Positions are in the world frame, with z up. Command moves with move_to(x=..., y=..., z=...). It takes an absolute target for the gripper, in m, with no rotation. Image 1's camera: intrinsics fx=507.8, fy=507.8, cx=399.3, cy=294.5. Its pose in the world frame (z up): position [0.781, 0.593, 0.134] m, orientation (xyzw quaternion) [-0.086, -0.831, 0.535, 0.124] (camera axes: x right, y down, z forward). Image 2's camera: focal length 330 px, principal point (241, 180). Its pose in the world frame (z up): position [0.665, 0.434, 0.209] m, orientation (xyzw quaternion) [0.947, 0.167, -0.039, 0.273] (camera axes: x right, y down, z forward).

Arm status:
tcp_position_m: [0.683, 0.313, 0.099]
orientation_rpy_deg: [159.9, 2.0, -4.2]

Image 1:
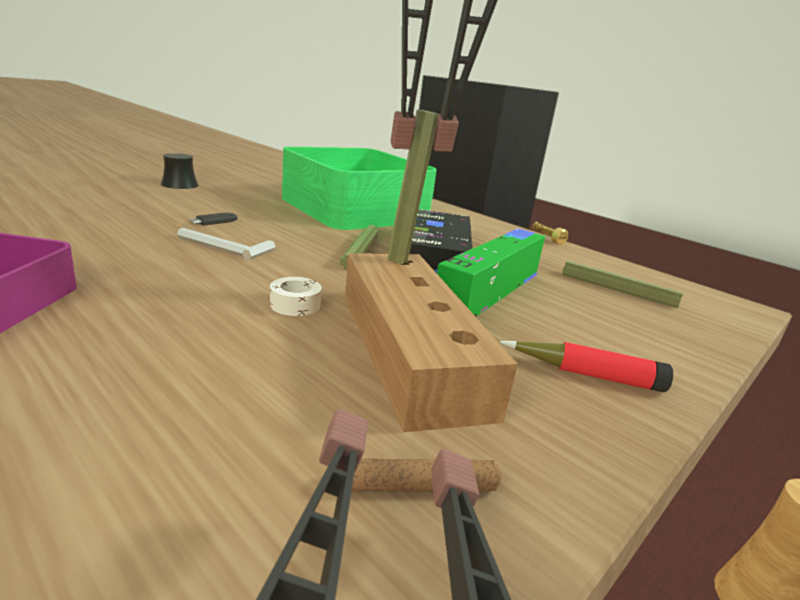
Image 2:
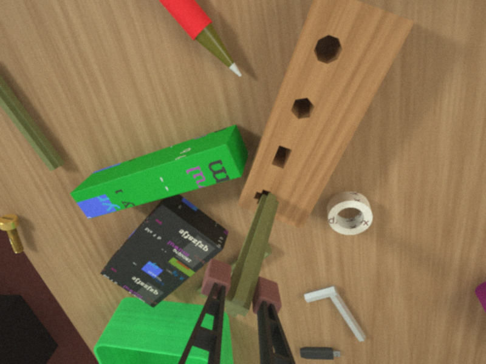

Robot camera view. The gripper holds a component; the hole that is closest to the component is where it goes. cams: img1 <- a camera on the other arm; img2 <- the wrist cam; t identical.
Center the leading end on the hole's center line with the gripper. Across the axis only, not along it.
move_to(x=0.679, y=0.313, z=0.099)

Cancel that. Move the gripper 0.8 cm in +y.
move_to(x=0.683, y=0.321, z=0.099)
